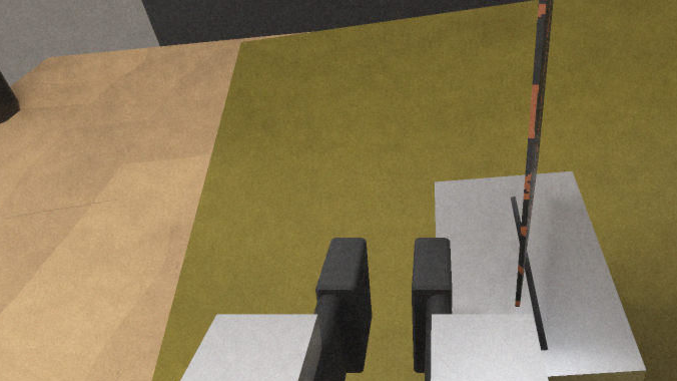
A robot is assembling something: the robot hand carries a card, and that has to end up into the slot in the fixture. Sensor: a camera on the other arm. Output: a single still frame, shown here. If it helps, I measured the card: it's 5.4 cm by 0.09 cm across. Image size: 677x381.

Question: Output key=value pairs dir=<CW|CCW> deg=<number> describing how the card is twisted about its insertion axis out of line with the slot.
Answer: dir=CW deg=12

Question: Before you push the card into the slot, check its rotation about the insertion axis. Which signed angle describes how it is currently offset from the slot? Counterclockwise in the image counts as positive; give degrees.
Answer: -12°

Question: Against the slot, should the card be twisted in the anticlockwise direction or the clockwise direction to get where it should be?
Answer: anticlockwise

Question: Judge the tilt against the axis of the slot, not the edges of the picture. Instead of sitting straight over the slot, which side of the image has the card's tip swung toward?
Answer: Left

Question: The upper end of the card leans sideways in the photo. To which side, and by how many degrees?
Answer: Right, 2°

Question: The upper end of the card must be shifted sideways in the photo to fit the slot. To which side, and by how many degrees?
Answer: Left, 2°
